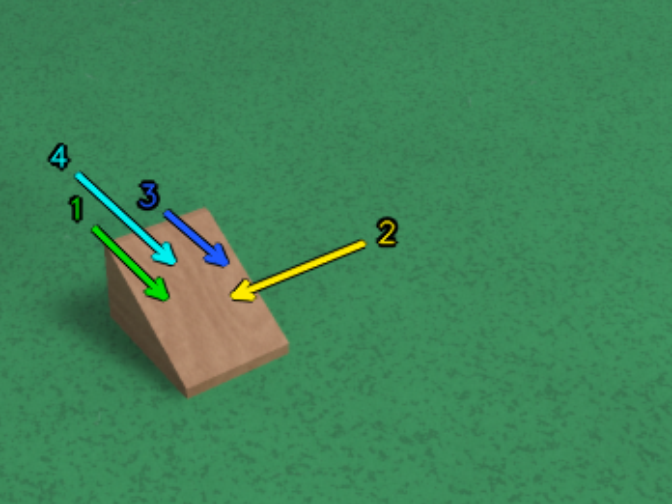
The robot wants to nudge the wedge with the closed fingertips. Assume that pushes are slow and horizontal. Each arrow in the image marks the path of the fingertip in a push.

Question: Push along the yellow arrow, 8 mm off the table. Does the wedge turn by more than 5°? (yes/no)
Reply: yes
